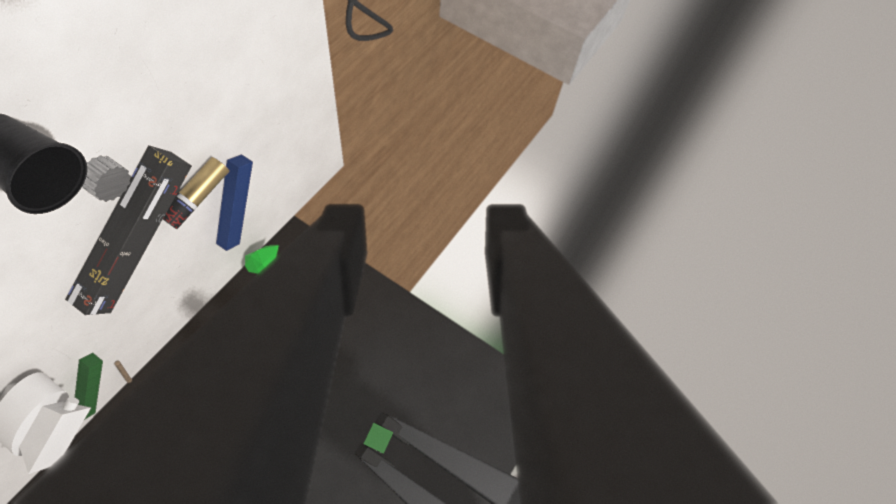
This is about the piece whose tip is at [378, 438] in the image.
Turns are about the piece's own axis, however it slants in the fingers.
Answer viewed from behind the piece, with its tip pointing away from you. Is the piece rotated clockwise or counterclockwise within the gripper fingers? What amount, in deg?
clockwise, 8.2°
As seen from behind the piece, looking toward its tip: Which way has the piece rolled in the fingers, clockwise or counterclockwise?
clockwise
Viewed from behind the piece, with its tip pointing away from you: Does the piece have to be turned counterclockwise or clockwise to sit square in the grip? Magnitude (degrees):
counterclockwise, 8.2°
